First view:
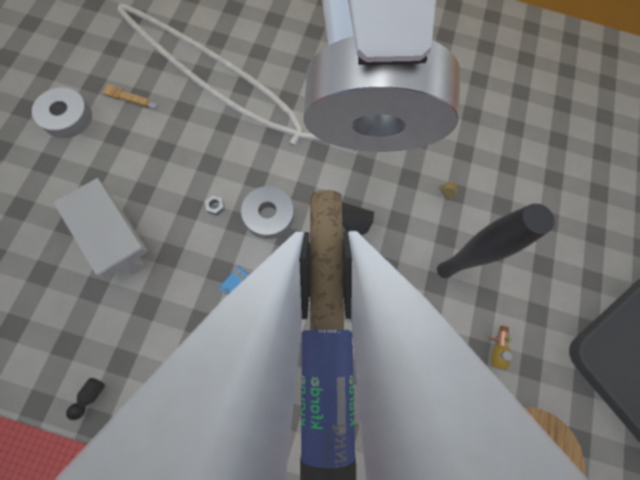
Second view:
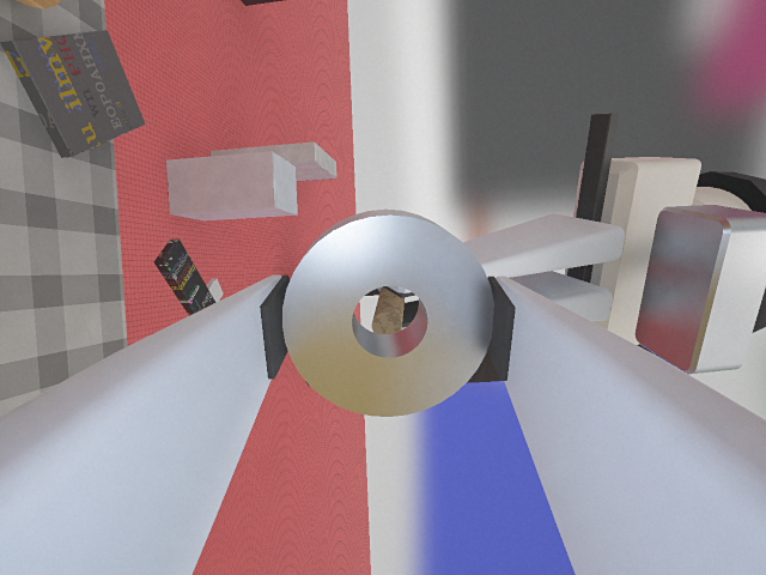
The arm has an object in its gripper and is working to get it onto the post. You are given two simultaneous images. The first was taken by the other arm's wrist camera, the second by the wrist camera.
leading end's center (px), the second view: (385, 303)
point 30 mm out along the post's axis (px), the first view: (325, 110)
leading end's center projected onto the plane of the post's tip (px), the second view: (391, 276)
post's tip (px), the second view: (386, 326)
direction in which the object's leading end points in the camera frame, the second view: [-0.07, -0.27, 0.96]
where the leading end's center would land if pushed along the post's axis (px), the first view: (381, 193)

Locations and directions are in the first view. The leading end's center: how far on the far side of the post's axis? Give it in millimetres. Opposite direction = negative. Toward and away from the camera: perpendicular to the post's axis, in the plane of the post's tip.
0
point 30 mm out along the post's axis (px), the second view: (378, 374)
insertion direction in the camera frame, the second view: [0.07, -0.34, 0.94]
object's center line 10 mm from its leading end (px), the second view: (388, 315)

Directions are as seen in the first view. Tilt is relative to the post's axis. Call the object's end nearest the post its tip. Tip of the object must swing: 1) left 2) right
2

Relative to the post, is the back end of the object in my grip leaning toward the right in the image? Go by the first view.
Yes
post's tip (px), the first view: (325, 195)
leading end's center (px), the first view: (378, 126)

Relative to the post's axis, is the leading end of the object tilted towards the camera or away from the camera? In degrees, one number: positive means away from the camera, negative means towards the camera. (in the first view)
7.7
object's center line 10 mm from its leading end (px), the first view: (380, 96)

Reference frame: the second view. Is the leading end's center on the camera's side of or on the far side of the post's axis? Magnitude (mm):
17 mm to the camera's side
